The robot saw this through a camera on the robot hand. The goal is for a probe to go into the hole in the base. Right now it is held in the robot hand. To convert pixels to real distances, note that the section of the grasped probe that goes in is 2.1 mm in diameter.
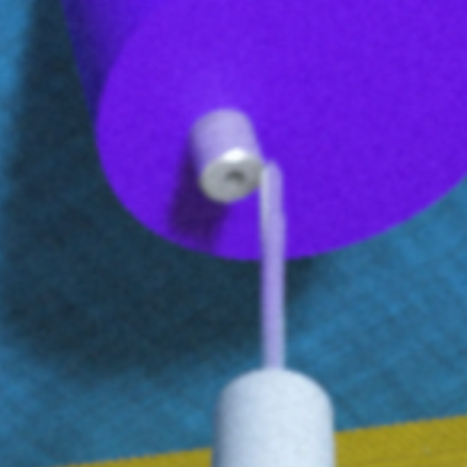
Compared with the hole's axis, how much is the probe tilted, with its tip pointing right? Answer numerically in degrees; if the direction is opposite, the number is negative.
9
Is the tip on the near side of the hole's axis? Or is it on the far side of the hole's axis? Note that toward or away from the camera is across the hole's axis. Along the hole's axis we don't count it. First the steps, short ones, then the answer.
Tip at (271, 161), hole at (233, 179)
Gap along the axis ≈ 1.1 mm
Pushed straight in, it lands at (268, 153)
Its miss has a component of 14.0 px to the near side
Scale that way ≈ 6.75 px/mm
Offset = 14.0 / 6.75 = 2.1 mm
Answer: near side
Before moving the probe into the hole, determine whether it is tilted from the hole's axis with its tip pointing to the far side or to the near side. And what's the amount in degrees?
18° to the far side
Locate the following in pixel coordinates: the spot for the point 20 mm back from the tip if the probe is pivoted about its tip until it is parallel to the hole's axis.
(320, 309)
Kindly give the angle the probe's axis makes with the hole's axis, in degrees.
20
